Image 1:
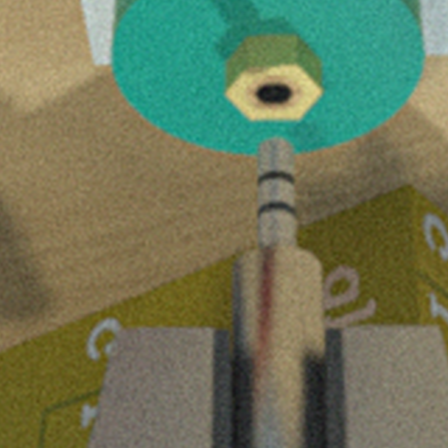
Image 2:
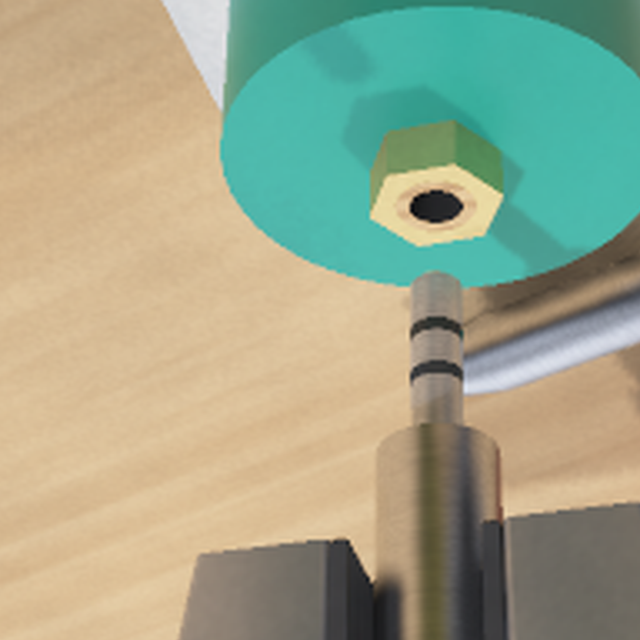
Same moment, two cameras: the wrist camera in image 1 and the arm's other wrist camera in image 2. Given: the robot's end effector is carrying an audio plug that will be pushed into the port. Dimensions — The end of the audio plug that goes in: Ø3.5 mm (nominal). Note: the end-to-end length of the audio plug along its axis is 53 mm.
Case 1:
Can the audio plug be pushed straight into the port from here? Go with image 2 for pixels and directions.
Yes. It's lined up and straight, so slide it straight in.
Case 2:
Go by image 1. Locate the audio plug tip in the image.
(275, 145)
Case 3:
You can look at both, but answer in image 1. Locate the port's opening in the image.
(273, 93)
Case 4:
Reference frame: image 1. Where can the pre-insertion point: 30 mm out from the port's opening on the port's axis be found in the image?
(276, 362)
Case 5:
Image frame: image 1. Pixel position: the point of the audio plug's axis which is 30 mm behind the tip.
(278, 430)
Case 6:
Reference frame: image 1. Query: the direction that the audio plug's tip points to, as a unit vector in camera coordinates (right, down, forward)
[0.00, -0.81, 0.59]
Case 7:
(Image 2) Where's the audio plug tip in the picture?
(435, 281)
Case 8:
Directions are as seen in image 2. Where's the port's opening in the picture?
(436, 206)
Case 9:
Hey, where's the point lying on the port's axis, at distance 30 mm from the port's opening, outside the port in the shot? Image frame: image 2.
(441, 589)
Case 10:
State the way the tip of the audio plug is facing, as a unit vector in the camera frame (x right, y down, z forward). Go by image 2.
[0.00, -0.80, 0.60]
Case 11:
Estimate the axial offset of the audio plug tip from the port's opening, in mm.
6.4 mm
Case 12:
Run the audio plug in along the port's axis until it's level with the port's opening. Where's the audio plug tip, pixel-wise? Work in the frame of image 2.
(434, 207)
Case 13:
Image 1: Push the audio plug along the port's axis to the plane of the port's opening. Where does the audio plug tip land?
(274, 93)
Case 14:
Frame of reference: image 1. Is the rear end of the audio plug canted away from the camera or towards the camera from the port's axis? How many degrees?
0°
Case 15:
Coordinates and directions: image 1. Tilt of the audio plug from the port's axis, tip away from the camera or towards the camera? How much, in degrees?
0°
